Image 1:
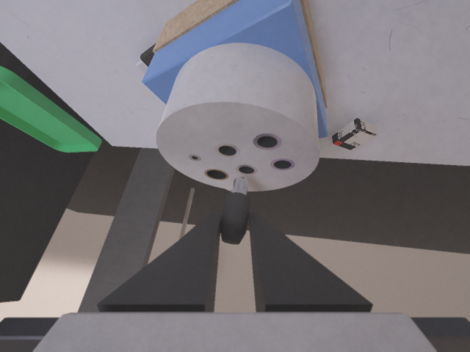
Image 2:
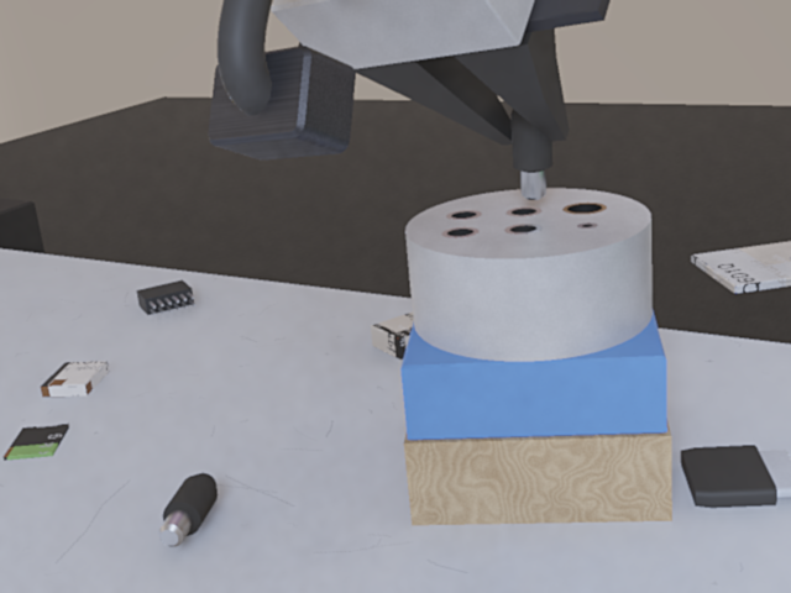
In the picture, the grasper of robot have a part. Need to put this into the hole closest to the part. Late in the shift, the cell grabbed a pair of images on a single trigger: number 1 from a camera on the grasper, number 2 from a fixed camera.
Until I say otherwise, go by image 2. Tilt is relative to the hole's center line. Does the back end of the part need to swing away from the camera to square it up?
Yes
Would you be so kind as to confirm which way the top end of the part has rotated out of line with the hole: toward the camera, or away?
Toward
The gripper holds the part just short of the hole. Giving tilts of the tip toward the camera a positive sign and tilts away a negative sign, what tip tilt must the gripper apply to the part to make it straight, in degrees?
+4°
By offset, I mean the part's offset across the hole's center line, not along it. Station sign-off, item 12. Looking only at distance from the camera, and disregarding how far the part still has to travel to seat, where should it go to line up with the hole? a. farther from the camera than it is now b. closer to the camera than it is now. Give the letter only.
b
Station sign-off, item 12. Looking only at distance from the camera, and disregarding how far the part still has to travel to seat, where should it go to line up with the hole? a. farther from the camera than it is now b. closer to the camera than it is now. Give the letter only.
b
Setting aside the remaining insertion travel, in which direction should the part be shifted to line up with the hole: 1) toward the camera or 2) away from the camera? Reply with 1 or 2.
1
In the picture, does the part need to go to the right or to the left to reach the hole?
It needs to go to the left.
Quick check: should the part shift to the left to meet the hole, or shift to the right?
It should shift to the left.
